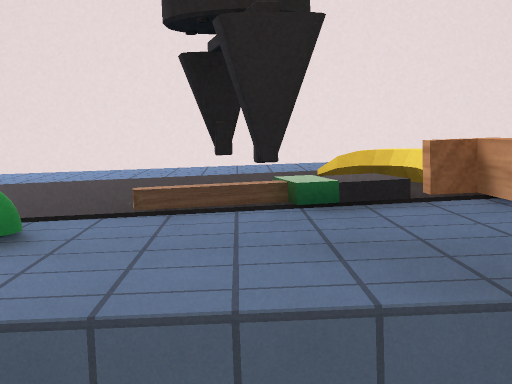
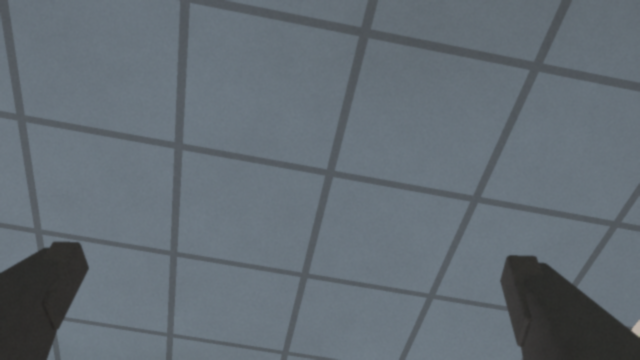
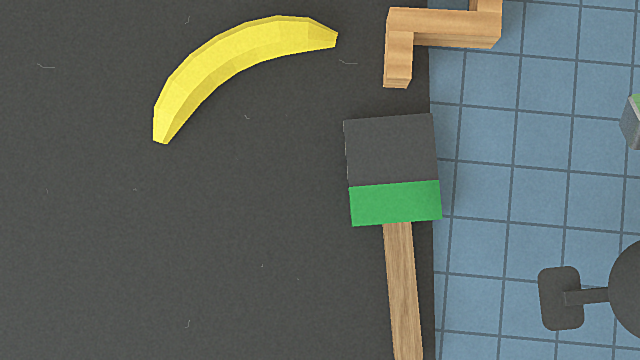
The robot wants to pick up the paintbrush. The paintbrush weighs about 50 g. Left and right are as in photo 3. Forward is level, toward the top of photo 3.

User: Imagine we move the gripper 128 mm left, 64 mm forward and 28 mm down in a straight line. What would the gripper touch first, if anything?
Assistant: The paintbrush
